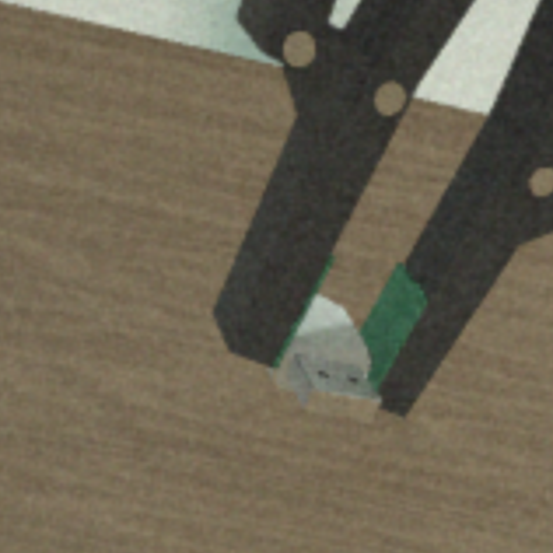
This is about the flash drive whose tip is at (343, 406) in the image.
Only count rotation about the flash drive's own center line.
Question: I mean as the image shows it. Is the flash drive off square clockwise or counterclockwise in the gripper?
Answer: Counterclockwise
